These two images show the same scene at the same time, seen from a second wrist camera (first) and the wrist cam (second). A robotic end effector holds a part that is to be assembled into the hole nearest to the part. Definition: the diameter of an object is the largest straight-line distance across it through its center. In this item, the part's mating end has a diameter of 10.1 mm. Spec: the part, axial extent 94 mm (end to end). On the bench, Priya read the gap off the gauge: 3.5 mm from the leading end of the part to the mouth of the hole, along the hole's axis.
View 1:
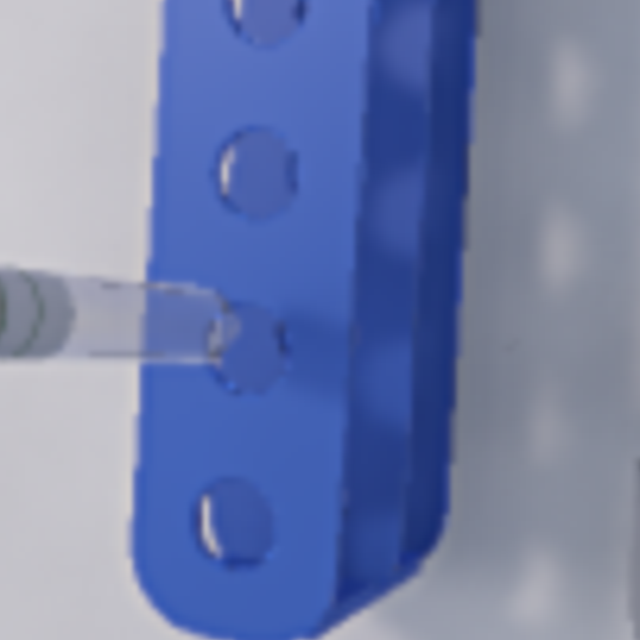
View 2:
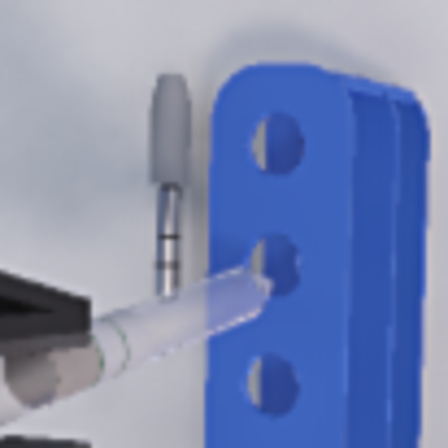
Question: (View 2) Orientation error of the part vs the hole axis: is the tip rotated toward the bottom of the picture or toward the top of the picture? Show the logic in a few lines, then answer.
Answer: Tip at x=266, y=284
50 mm back along its center line: x=114, y=343
If it were straight, that would be at x=113, y=303
The difference has a component of 39.5 px toward the bottom of the picture
At about 6.12 px/mm, that's 39.5 / 6.12 = 6.5 mm
Its back end leans asin(6.5 / 50) = 7° that way, so its tip points toward the top of the picture
Final answer: Up
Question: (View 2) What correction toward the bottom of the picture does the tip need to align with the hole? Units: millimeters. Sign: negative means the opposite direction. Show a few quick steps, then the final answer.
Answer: Tip at x=266, y=284, hole at x=272, y=266
Gap along the axis ≈ 3.5 mm
Pushed straight in, it lands at x=274, y=283
Its miss has a component of 17.3 px toward the bottom of the picture
Scale that way ≈ 4.82 px/mm
Offset = 17.3 / 4.82 = 3.6 mm
Final answer: -3.6
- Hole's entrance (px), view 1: x=245, y=349
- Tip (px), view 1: x=231, y=326
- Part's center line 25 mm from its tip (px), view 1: x=137, y=321
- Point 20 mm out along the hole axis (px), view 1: x=172, y=367
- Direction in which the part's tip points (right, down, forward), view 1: [0.39, 0.16, 0.90]
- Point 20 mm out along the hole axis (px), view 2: x=221, y=271
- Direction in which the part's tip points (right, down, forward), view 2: [0.40, -0.17, 0.90]
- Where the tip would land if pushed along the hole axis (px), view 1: x=243, y=324
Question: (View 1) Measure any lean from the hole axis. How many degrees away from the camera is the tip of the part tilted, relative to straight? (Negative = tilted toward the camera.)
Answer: 2°
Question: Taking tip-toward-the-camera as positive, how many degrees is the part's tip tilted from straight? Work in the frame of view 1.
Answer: -2 degrees
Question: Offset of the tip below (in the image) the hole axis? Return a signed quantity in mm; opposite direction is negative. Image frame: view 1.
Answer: -3.6
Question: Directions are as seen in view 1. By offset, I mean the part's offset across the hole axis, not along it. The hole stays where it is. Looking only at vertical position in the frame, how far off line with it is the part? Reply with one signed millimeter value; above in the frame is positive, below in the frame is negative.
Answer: +3.6 mm
